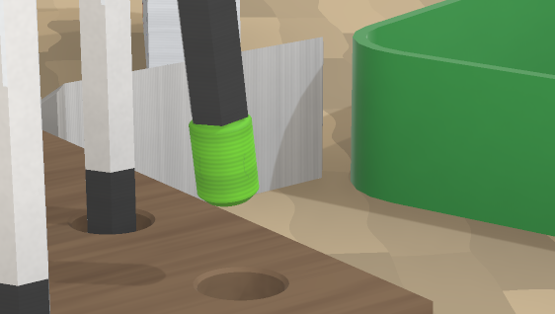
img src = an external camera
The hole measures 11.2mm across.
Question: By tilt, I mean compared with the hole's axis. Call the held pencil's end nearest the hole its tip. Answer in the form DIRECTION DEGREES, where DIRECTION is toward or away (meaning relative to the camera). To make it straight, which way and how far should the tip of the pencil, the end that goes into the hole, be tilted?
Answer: toward 6.9

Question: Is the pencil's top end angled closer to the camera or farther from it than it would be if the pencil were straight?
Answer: It's angled closer to the camera.

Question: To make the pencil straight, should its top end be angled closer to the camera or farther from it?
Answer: It should be angled farther from the camera.

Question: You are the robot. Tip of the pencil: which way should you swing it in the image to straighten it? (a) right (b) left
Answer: b

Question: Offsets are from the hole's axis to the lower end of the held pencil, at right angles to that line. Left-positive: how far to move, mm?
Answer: -1 mm
